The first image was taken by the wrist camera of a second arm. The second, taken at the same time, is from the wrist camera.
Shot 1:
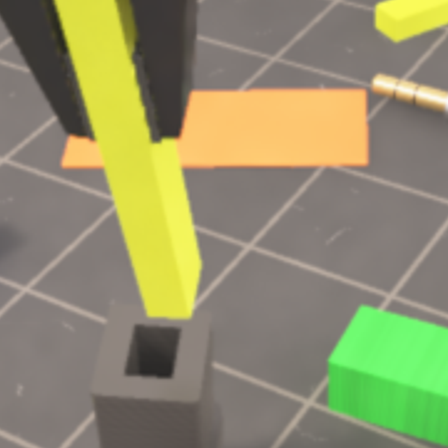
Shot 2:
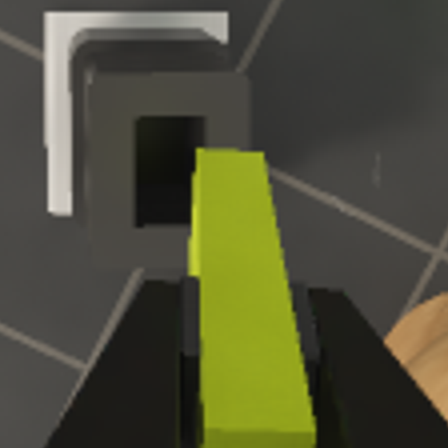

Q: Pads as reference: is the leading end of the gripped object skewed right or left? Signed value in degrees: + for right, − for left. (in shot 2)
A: 0.0

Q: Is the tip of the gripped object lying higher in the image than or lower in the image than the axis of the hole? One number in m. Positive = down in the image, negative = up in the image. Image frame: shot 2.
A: 0.0007

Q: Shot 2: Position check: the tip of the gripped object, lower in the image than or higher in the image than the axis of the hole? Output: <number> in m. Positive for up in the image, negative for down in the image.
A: -0.0007

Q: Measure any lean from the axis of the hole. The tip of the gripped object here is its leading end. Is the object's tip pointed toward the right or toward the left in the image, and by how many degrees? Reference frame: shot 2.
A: Toward the right, 6.6°

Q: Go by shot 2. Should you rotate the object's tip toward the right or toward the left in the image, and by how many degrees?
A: Toward the left, 6.6°

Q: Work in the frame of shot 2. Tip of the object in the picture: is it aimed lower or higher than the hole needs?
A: higher

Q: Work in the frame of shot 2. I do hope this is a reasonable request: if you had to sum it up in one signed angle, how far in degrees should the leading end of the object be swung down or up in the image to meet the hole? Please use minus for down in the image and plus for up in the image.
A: -7.6°

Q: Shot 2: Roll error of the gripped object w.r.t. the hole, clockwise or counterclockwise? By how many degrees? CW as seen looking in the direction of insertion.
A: 3.0° clockwise

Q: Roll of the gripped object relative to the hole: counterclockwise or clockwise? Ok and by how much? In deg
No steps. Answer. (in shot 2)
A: 3.0° clockwise
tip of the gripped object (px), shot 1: (174, 290)
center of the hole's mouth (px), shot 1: (153, 351)
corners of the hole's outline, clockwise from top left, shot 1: (134, 324), (181, 327), (172, 379), (123, 375)
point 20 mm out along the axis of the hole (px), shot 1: (146, 274)
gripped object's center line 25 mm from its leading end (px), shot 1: (149, 190)
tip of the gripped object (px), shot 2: (226, 201)
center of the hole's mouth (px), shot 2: (169, 171)
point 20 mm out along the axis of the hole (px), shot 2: (185, 203)
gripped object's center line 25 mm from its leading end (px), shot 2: (233, 283)
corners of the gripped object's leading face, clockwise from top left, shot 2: (196, 148), (263, 152), (254, 253), (190, 250)
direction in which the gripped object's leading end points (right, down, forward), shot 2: [-0.12, -0.28, 0.95]
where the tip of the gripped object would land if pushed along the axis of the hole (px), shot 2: (208, 175)
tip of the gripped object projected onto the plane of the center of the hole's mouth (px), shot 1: (178, 355)
